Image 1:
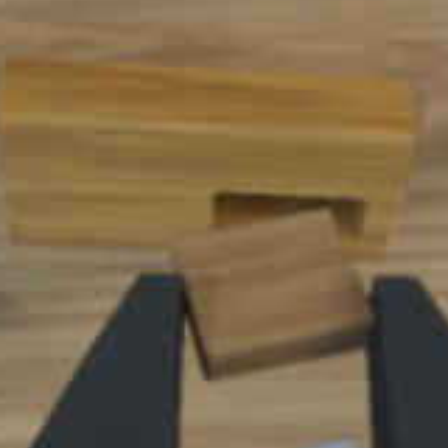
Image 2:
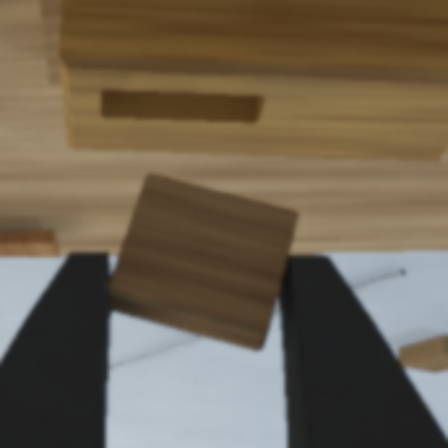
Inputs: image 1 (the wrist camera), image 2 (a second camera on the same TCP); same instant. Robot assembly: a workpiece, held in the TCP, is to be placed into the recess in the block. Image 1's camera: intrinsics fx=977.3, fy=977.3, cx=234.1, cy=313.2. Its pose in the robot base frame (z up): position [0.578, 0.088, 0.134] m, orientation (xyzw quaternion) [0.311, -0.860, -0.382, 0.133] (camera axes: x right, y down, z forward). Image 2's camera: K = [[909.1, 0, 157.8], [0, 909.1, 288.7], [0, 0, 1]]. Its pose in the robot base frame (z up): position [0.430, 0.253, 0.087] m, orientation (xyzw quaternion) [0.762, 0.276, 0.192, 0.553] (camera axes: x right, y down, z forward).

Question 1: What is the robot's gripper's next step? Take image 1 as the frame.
Tilt the workpiece's back end 15° to the left and 7° nearer to the camera, pivoting on its leading end. Turn it 3° clockwise, as seen from its back end. Shift the workpiece 5.9 mm to the right and 7.0 mm further from the camera. Then slide it straight in.
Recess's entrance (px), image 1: [288, 214]
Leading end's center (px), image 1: [249, 236]
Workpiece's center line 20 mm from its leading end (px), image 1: [290, 349]
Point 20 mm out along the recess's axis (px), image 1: [292, 309]
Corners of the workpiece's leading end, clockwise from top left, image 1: [173, 236], [324, 208], [320, 237], [175, 264]
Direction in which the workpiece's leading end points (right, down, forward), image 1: [-0.26, -0.79, 0.56]
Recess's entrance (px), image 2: [181, 107]
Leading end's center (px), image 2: [221, 202]
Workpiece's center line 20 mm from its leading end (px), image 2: [185, 320]
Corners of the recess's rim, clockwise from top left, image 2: [99, 89], [266, 95], [257, 123], [100, 117]
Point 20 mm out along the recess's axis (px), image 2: [180, 233]
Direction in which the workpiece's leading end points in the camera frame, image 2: [0.28, -0.87, 0.41]
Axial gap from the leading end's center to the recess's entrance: 12.2 mm
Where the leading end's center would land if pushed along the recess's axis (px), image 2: [220, 129]
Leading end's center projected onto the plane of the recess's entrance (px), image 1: [249, 181]
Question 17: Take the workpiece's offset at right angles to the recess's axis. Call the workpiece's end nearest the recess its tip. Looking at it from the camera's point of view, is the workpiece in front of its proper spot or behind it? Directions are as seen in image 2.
behind
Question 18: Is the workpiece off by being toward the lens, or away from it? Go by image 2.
Away from the lens, 7.0 mm.
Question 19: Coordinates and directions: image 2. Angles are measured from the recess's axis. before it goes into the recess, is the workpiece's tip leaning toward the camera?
no
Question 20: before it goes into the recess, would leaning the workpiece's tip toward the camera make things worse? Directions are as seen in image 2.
no
